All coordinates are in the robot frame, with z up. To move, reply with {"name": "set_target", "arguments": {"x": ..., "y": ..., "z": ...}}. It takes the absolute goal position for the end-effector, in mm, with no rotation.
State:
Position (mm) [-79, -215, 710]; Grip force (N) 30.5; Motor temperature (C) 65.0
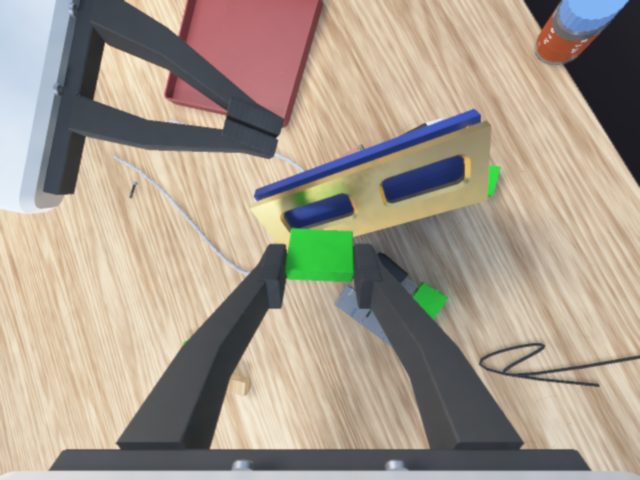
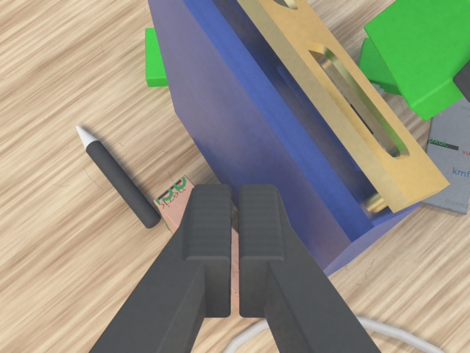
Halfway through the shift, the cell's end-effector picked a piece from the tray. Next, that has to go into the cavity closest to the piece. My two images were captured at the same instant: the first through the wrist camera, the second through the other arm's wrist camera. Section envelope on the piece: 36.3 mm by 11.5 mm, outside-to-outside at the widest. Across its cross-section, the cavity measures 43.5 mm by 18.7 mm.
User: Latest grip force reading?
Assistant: 30.5 N
